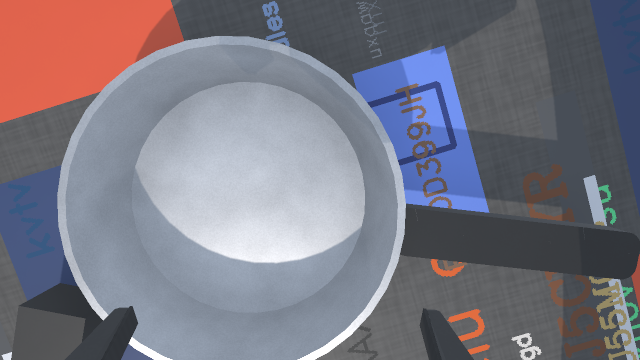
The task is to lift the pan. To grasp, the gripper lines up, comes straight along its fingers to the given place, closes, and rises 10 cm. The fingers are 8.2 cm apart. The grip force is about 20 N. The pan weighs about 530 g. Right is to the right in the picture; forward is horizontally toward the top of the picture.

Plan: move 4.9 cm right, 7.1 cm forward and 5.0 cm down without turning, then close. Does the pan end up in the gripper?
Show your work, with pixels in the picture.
Open fingertips: [308, 87] and [513, 90]
Their height above the table: 5.5 cm
Way in: clear.
Between the pads: nothing. They close 0.9 cm short of it.
Answer: No.

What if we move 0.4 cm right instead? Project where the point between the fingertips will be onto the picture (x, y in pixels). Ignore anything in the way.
[294, 314]

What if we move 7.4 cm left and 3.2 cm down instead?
[85, 277]

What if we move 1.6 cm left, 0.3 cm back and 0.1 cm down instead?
[225, 324]

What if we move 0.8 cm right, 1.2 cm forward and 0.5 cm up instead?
[306, 279]

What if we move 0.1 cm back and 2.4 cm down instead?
[285, 289]
